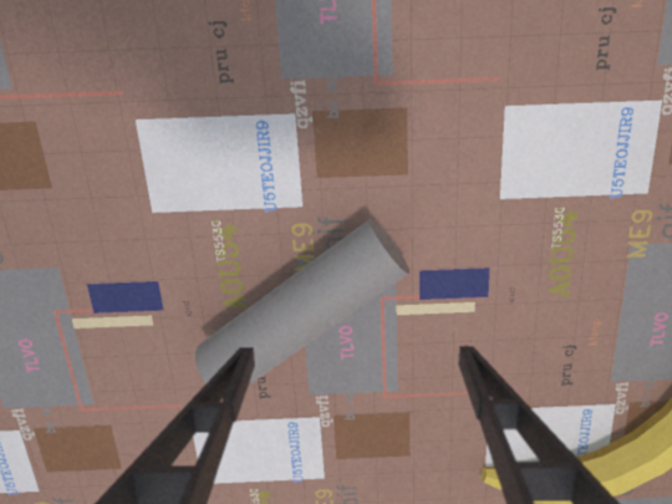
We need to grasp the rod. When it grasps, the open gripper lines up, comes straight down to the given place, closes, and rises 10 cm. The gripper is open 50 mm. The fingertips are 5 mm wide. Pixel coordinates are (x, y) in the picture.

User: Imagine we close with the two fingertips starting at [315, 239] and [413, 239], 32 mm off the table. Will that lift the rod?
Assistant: No
